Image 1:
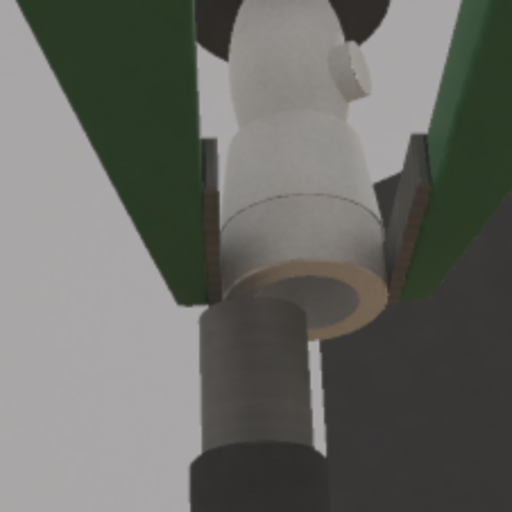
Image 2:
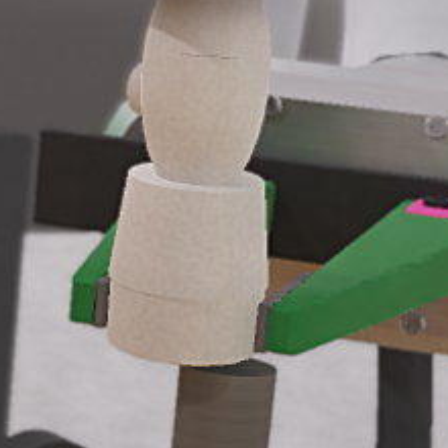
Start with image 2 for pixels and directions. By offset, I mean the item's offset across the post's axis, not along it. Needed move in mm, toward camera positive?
1.4 mm
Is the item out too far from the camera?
Yes
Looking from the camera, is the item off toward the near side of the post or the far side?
Far side
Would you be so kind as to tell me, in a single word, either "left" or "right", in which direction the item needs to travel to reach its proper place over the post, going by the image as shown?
right
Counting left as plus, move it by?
-6.9 mm
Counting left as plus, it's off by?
6.9 mm
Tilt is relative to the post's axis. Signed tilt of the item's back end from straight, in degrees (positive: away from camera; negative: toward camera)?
-5°
